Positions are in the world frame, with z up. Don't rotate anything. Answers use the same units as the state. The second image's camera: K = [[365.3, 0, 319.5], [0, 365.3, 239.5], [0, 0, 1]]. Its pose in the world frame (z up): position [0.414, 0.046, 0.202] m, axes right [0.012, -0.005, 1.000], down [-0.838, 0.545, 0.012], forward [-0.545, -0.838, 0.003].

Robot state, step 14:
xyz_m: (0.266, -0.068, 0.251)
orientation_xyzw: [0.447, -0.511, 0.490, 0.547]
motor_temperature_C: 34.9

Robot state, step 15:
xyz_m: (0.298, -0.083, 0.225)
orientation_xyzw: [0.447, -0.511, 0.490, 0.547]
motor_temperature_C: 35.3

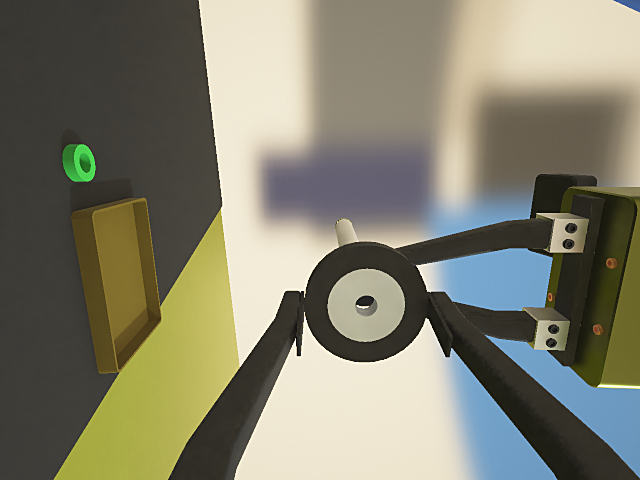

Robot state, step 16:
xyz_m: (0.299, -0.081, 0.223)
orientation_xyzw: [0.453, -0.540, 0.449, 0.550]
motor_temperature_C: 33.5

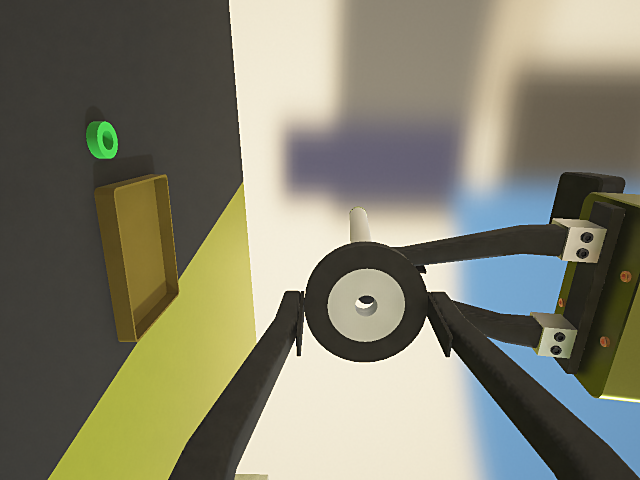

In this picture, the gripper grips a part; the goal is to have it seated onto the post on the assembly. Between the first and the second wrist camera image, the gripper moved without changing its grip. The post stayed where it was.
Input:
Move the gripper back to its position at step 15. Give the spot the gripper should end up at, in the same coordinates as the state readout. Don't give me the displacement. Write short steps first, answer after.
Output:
Now at (0.299, -0.081, 0.223)
Move by (-0.001, -0.002, 0.002)
x: 0.299 - 0.001 = 0.298
y: -0.081 - 0.002 = -0.083
z: 0.223 + 0.002 = 0.225
Answer: (0.298, -0.083, 0.225)
